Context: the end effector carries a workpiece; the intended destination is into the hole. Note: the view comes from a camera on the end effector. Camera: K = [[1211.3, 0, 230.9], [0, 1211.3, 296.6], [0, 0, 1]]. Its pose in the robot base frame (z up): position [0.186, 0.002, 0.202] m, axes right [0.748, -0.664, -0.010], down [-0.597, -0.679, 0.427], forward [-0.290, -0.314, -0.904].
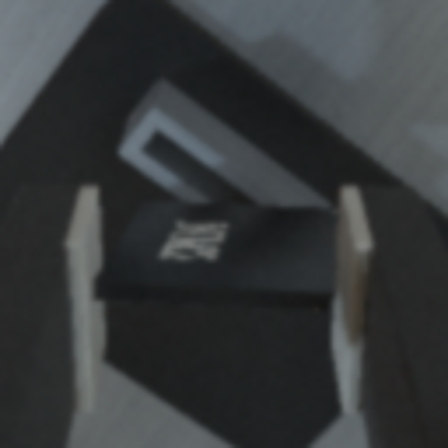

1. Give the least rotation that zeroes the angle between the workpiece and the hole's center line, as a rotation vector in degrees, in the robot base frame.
[8, 0, 0]
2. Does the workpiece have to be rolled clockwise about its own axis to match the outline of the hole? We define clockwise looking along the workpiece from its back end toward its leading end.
Yes
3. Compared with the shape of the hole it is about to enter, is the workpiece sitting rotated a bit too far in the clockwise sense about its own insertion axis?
No
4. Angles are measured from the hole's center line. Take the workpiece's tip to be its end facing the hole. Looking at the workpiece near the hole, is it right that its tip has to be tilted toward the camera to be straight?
Yes
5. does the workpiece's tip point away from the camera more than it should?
yes
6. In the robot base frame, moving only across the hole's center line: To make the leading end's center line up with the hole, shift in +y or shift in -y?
+y
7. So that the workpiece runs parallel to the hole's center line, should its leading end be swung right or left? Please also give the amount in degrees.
Left, 5 degrees
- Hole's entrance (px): (230, 199)
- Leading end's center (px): (242, 212)
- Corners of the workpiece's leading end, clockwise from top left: (146, 199), (340, 207), (340, 224), (146, 216)
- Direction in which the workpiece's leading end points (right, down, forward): [0.10, -0.33, 0.94]
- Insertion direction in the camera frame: [0.01, -0.43, 0.90]
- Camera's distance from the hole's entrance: 15.2 cm
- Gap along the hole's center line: 2.6 mm
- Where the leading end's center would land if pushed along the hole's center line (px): (242, 204)
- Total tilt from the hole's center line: 8 degrees
